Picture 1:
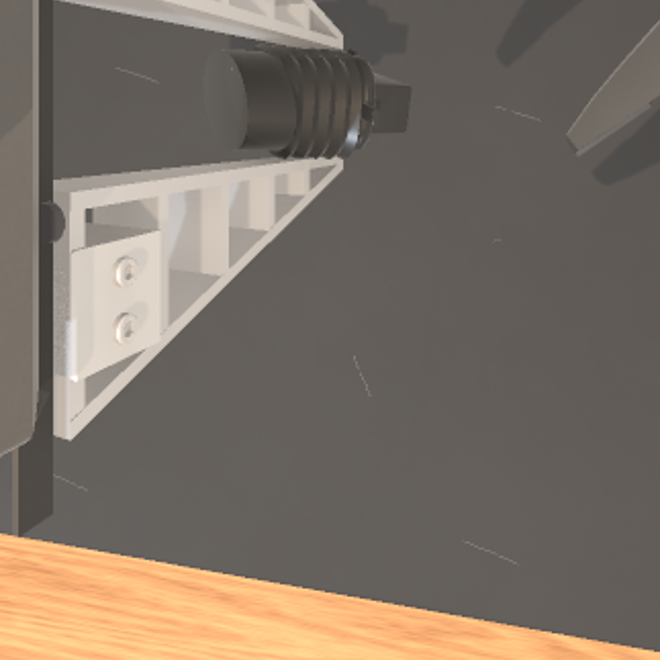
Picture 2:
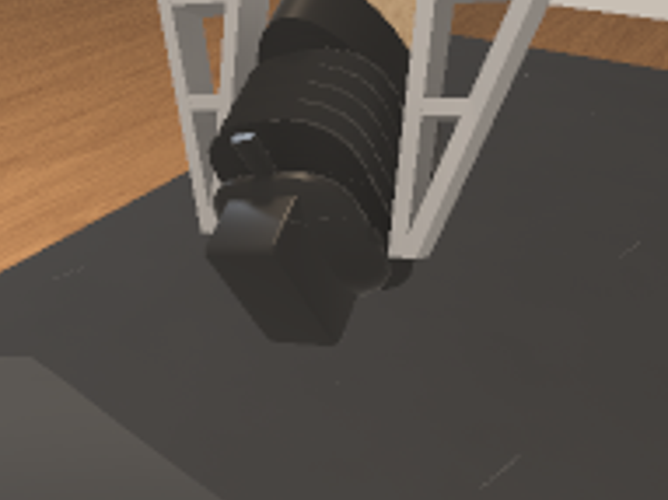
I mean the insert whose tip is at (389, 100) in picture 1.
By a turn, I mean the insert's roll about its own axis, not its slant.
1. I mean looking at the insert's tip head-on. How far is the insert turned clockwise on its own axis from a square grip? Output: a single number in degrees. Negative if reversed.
-13
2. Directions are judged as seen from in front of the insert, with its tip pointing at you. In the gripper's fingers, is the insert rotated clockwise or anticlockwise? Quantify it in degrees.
Anticlockwise, 13°
